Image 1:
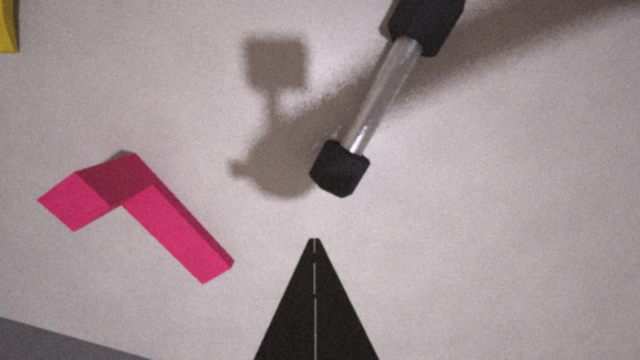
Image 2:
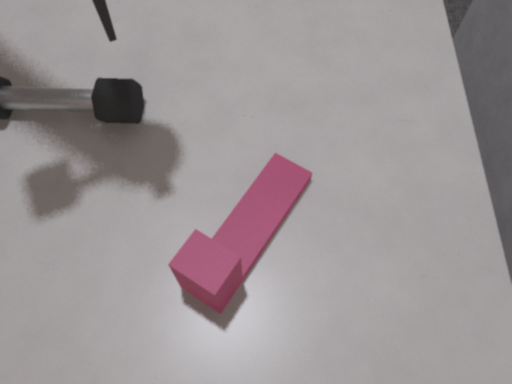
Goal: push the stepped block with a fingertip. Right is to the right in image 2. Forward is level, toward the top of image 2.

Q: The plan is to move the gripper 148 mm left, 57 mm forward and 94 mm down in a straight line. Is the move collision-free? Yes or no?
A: Yes
